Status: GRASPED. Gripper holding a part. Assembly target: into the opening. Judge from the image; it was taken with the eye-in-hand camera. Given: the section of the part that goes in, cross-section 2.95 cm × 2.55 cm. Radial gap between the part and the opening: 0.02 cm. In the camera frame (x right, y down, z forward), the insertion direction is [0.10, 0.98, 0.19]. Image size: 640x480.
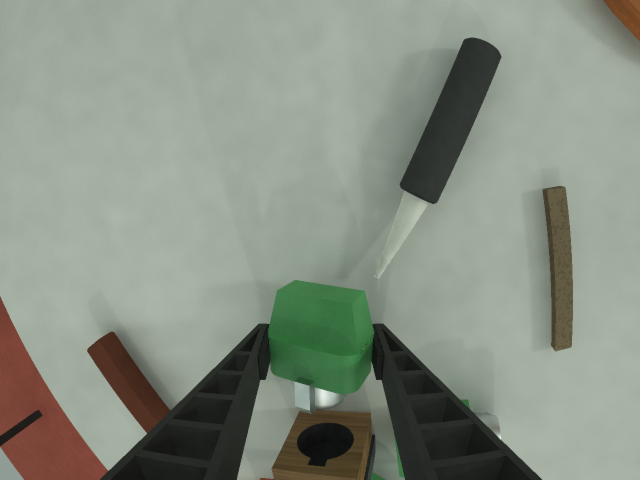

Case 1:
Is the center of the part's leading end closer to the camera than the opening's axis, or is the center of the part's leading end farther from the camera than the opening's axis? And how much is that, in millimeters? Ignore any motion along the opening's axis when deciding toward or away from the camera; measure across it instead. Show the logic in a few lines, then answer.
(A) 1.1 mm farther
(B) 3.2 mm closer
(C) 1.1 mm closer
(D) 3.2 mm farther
Tip at (320, 394), opening at (325, 440)
Gap along the axis ≈ 24.9 mm
Pushed straight in, it lands at (326, 435)
Its miss has a component of 4.4 px farther from the camera
Scale that way ≈ 1.36 px/mm
Offset = 4.4 / 1.36 = 3.2 mm
Final answer: D
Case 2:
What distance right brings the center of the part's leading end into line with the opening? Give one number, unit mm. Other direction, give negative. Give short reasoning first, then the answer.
Tip at (320, 394), opening at (325, 440)
Gap along the axis ≈ 24.9 mm
Pushed straight in, it lands at (326, 435)
Its miss has a component of 1.5 px right
Scale that way ≈ 2.14 px/mm
Offset = 1.5 / 2.14 = 0.7 mm
Final answer: -0.7
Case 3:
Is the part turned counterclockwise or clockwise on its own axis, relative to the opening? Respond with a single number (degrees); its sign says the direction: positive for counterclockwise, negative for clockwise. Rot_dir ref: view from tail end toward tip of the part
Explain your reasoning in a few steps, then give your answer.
Across its tip, its midline runs from (299, 388) to (343, 400)
Matched to the opening, that would run from (297, 391) to (344, 397)
So it's rolled about 12° clockwise
Final answer: -12
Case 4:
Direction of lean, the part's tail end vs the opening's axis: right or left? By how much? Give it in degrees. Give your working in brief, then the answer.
Tip at (320, 394)
30 mm back along its center line: (320, 335)
If it were straight, that would be at (313, 334)
The difference has a component of 7.1 px right
At about 2.48 px/mm, that's 7.1 / 2.48 = 2.9 mm
Its tail end leans asin(2.9 / 30) = 6° that way, so its tip points left
Final answer: 6° right
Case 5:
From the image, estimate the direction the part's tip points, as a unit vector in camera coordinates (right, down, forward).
[0.00, 0.98, 0.22]
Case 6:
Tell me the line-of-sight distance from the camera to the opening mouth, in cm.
17.6 cm
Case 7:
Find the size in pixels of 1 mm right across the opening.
2.2
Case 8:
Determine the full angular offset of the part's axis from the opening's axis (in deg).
6
